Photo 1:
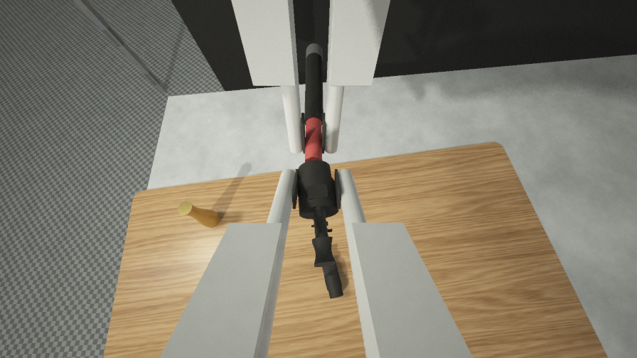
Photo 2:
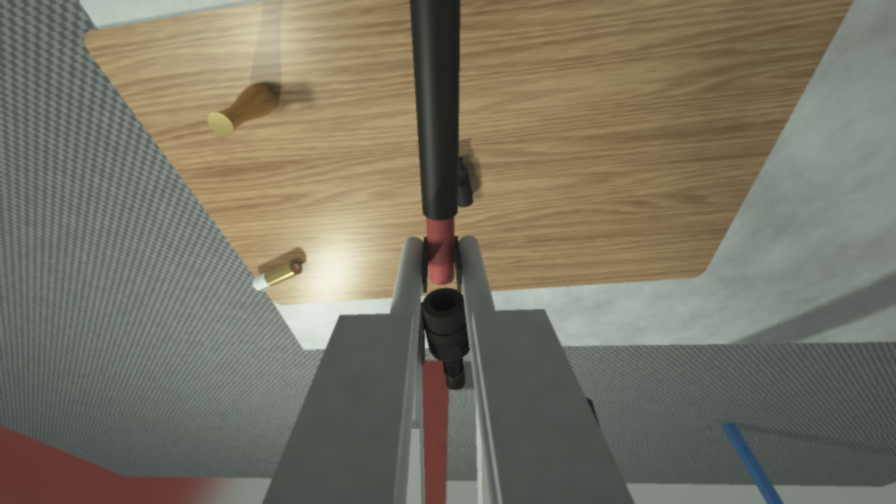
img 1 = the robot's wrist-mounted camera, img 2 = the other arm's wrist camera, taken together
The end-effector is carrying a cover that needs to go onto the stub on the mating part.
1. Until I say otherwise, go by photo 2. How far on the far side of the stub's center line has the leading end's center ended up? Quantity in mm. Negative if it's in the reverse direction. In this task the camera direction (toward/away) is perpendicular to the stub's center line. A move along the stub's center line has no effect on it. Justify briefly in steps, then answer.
Photo 2: leading end at (443, 301), stub at (441, 276)
Photo 1: leading end at (314, 168), stub at (313, 161)
Let g be the gap along the axis, d the offset away from photo 2's camera, and s the offset to the right in photo 2
s ≈ 0.5 mm
In photo 2 it looks 10.3 mm out along the axis: 0.77 g - 0.64 d = 10.3
In photo 1 it looks 3.6 mm out along the axis: 0.85 g + 0.52 d - 0.01 s = 3.6
Solving: g = 8.1 mm, d = -6.3 mm
=> -6.3

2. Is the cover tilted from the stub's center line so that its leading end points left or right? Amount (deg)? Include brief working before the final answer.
Leading end at (443, 301)
50 mm back along its center line: (454, 373)
If it were straight, that would be at (445, 373)
The difference has a component of 9.8 px right
At about 1.99 px/mm, that's 9.8 / 1.99 = 4.9 mm
Its rear end leans asin(4.9 / 50) = 6° that way, so its leading end points left
=> Left, 6°
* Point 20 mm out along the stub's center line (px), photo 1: (313, 192)
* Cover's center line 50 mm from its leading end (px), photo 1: (324, 262)
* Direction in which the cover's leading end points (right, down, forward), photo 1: [-0.10, -0.88, 0.46]
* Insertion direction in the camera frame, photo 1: [0.00, -0.89, 0.46]
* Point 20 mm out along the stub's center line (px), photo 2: (442, 311)
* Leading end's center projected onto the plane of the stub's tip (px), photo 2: (443, 286)
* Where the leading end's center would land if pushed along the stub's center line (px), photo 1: (314, 156)

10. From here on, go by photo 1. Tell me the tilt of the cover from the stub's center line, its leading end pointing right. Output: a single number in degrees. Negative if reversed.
-6

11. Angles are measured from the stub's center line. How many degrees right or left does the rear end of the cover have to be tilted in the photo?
6° left.
